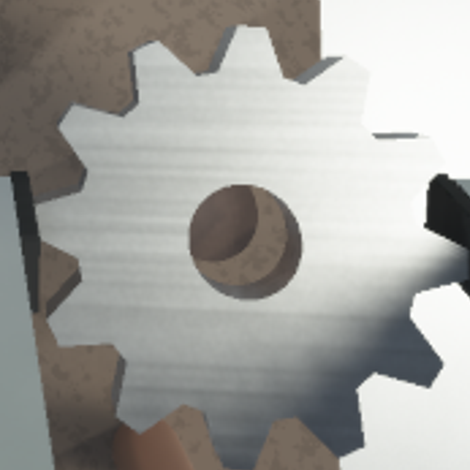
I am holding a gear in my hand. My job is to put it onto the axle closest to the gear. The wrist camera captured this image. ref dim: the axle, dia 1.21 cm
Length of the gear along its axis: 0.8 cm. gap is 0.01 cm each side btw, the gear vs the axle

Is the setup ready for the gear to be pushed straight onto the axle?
Not yet. Swing the gear's back end 2° to the right, pivoting on its leading end. Then push it straight on.
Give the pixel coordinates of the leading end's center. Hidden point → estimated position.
[232, 230]
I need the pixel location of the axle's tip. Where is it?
[210, 212]
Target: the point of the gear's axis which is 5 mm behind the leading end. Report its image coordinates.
[240, 237]
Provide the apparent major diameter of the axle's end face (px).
99 px
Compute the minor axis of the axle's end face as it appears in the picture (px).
93 px
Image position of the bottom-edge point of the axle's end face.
[212, 261]
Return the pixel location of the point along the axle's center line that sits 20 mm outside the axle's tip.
[246, 239]
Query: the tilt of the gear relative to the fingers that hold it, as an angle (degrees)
21°
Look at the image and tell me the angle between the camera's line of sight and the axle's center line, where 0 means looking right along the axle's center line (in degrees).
13°
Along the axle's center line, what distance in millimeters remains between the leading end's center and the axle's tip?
Can't tell exactly from nearly end-on: about 8 to 25 mm. A look from the side would settle it.
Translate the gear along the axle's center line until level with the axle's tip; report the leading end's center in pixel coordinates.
[210, 213]
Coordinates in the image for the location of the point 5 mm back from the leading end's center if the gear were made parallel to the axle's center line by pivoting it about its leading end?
[242, 237]
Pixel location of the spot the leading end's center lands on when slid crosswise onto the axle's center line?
[232, 229]
